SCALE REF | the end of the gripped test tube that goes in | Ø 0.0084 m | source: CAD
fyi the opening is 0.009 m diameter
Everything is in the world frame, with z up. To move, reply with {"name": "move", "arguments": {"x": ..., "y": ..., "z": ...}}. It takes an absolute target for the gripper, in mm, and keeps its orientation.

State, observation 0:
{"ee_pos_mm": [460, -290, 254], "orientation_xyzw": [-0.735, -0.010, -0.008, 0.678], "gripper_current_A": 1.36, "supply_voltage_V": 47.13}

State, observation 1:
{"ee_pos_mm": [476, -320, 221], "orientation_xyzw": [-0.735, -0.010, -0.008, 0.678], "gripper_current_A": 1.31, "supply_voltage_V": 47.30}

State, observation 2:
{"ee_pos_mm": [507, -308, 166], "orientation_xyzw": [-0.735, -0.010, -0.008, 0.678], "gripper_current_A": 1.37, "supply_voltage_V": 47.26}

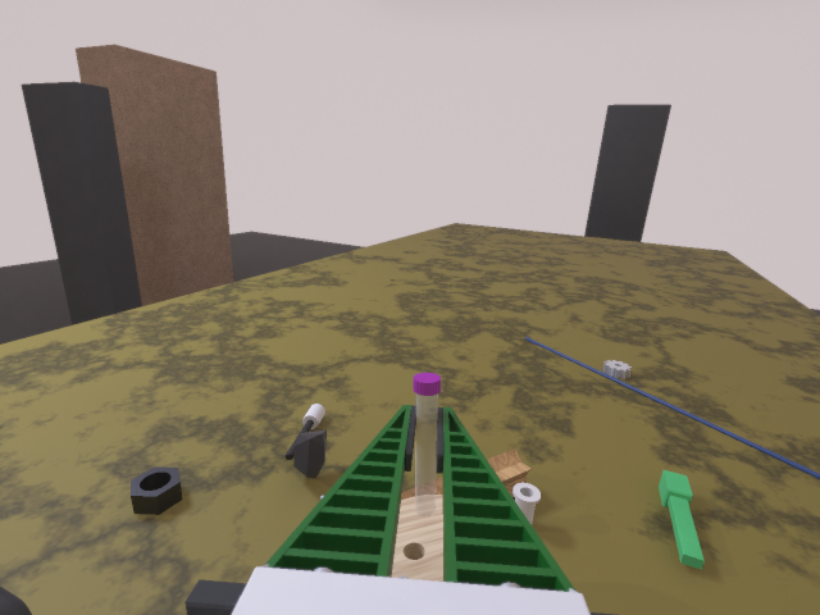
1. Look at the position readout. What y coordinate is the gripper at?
-308 mm
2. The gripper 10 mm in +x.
{"name": "move", "arguments": {"x": 517, "y": -308, "z": 166}}
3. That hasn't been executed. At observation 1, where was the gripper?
[476, -320, 221]
